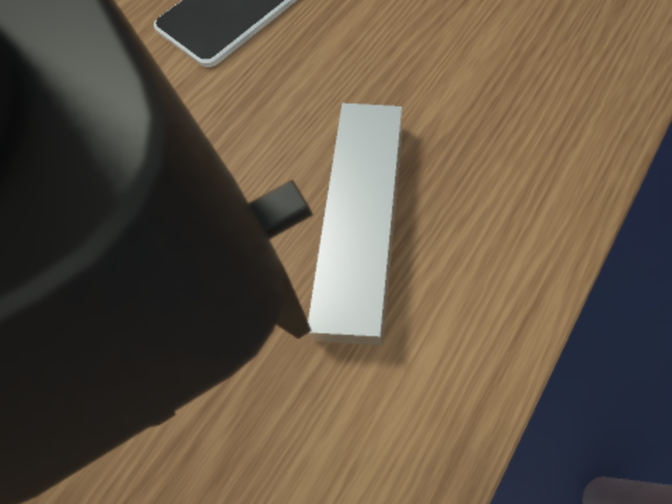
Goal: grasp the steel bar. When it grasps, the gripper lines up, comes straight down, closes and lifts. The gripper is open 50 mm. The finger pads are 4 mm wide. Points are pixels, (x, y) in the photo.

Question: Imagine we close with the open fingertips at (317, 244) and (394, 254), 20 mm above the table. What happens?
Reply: It swings in the fingers, since they grip too far from its center of mass.
